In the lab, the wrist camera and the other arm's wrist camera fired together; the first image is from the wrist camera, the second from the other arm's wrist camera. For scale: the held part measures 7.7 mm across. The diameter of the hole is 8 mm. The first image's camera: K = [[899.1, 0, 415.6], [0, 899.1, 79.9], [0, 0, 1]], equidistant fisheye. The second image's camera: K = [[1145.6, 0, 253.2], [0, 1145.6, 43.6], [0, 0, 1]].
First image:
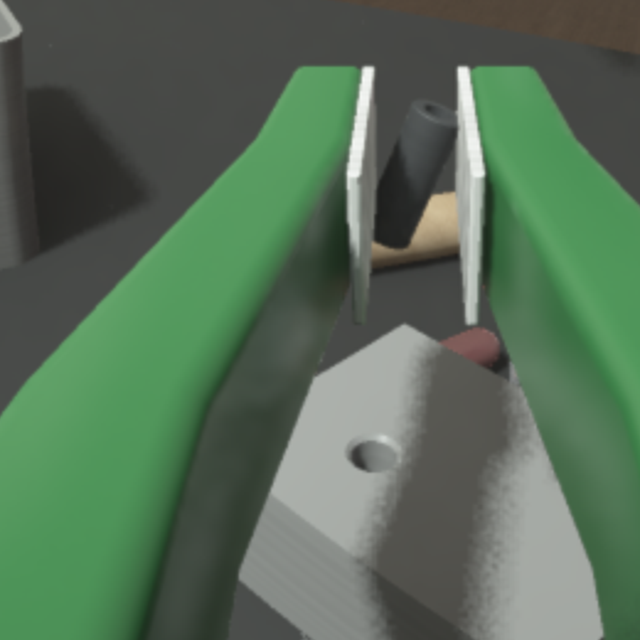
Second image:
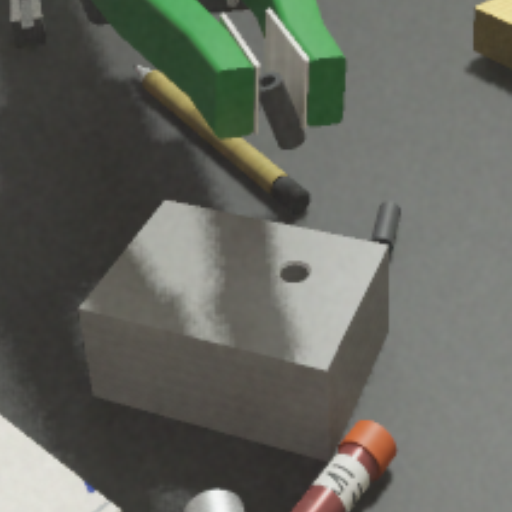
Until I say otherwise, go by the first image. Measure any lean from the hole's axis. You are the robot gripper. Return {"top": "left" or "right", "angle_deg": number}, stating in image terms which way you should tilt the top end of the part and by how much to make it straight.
{"top": "left", "angle_deg": 17}

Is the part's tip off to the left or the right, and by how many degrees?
The left, 17°

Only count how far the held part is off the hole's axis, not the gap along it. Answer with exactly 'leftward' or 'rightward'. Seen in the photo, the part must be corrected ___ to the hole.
rightward

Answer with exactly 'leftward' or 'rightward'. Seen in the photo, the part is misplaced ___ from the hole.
leftward

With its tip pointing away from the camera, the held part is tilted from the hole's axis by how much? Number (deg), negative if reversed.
-3
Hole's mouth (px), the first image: x=374, y=452
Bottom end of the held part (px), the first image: x=385, y=234
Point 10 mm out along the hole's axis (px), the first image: x=377, y=410
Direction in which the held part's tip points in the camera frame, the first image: [-0.37, 0.88, 0.28]
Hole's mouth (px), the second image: x=294, y=271
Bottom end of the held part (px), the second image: x=291, y=139
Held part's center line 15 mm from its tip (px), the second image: x=274, y=96
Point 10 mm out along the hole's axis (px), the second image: x=292, y=242
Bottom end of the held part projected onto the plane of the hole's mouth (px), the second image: x=298, y=271
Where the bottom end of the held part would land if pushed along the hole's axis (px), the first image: x=366, y=450

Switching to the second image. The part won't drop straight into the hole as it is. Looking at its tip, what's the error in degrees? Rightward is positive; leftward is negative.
+15°

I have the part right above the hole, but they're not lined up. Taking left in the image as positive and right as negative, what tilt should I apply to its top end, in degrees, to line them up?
-15°
